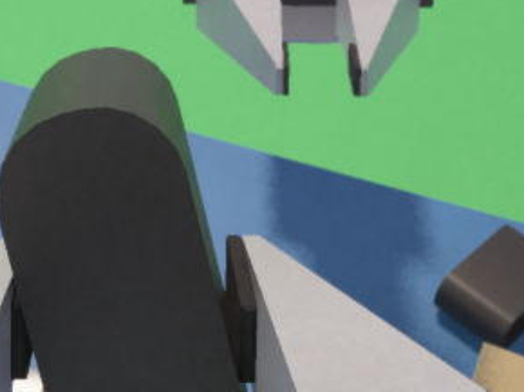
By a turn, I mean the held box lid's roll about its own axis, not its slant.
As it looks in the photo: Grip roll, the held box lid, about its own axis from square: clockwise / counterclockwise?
Counterclockwise
